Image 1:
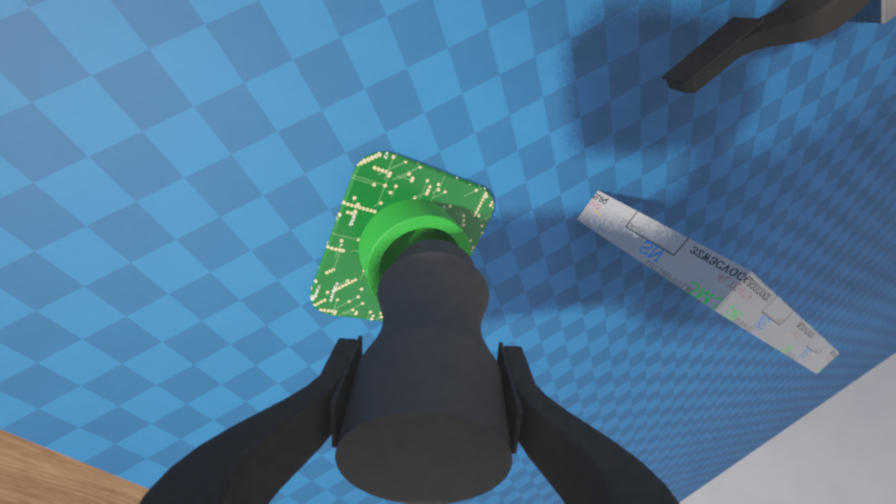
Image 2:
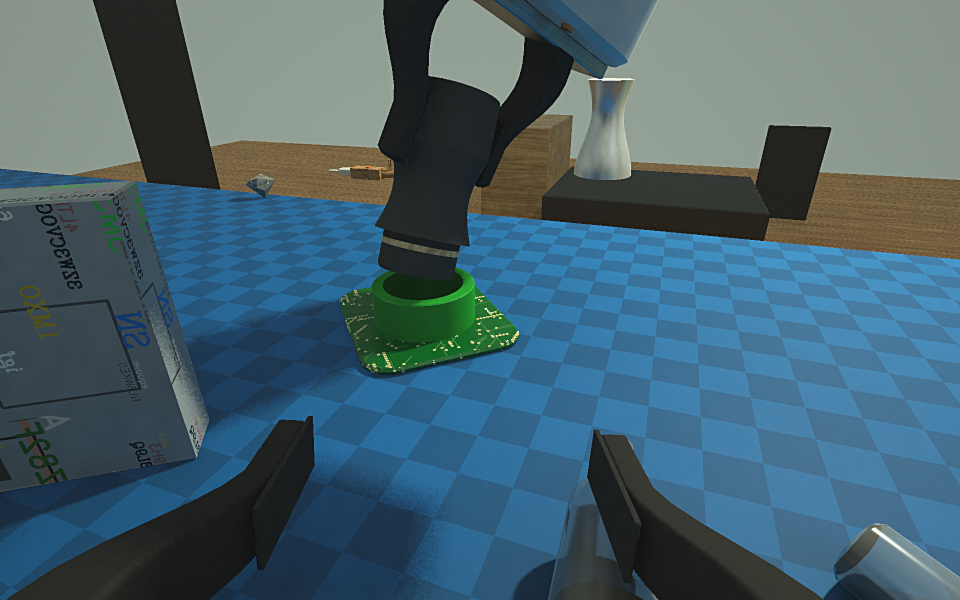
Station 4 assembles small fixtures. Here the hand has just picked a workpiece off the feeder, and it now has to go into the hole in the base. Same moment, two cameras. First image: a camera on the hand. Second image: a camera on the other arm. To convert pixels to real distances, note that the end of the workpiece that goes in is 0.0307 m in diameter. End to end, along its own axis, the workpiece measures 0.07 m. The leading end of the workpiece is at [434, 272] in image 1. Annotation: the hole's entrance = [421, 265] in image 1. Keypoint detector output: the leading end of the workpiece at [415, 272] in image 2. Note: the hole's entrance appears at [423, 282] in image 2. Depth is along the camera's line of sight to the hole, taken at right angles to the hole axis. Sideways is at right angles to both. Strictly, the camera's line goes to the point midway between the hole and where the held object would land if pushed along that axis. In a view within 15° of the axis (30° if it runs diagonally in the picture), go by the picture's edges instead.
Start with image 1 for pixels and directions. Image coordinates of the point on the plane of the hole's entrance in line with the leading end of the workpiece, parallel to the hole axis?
[430, 264]
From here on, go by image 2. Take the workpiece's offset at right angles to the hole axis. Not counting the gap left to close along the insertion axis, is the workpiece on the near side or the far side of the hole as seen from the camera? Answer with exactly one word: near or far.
near
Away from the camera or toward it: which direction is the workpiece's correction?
Away from the camera.
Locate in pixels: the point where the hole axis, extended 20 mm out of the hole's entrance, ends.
[420, 235]
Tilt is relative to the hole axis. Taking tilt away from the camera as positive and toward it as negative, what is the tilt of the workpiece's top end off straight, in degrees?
+16°
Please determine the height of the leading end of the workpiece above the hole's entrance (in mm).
5.5
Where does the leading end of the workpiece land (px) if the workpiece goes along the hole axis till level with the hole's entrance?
[416, 285]
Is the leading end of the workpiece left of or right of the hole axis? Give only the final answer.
Left
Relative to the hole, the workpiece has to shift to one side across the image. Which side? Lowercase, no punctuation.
right
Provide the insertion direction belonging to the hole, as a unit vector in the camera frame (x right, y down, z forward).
[0.01, 0.90, 0.44]
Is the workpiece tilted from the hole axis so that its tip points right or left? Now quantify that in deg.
15° left
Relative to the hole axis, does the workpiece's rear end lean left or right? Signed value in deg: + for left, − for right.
-15
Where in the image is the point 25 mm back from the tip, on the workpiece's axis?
[427, 210]
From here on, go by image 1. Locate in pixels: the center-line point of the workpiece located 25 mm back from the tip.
[432, 319]
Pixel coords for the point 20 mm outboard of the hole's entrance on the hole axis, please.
[439, 296]
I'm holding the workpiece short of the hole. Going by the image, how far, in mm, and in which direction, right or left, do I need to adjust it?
3.1 mm, left
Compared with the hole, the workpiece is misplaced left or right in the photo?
Right
